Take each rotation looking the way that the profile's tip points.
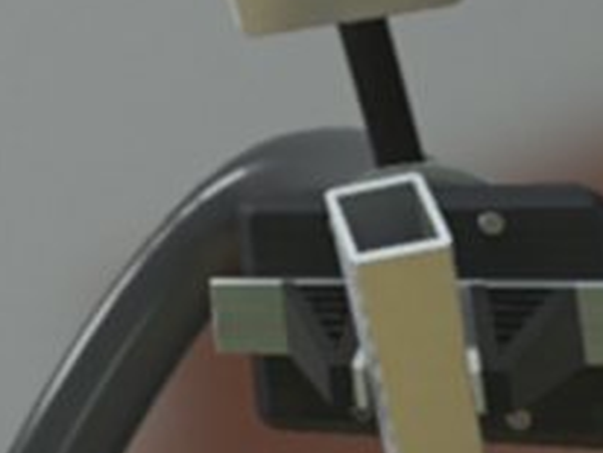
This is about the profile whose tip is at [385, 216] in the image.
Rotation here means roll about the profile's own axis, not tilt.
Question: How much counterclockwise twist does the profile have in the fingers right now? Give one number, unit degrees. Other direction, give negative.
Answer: -14

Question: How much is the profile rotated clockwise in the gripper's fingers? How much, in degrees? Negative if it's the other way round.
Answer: +14
